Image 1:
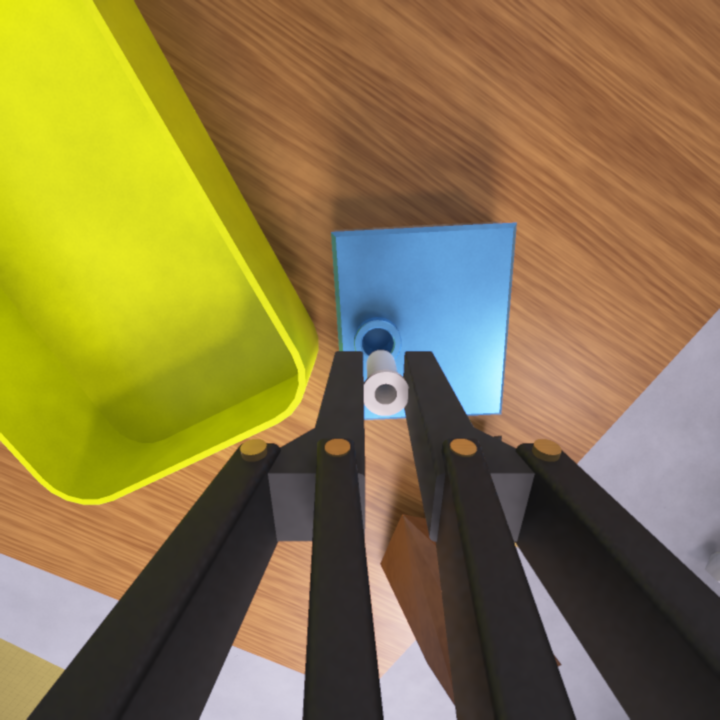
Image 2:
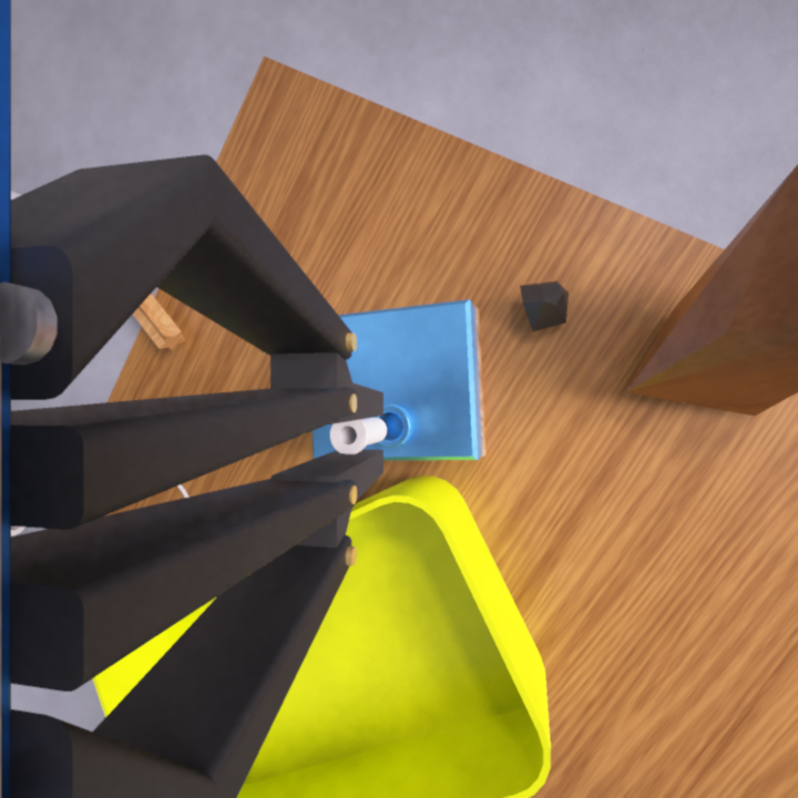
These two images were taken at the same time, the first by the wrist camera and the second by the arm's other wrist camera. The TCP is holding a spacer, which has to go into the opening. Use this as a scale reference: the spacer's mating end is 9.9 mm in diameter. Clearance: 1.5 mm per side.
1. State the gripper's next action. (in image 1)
It's lined up and straight, so slide it straight in.
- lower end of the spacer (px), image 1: x=380, y=363
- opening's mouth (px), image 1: x=377, y=343
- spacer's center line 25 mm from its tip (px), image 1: x=385, y=392
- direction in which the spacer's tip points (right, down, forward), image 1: [0.00, -0.32, 0.95]
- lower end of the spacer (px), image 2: x=374, y=429
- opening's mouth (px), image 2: x=389, y=426
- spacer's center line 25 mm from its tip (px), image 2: x=349, y=435
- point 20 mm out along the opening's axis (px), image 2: x=373, y=429
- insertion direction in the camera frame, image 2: [0.29, 0.00, 0.96]
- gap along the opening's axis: 21.4 mm
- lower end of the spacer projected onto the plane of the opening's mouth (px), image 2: x=391, y=426
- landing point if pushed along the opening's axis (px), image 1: x=377, y=346
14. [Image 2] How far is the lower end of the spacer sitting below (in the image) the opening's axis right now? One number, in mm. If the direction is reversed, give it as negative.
0.2
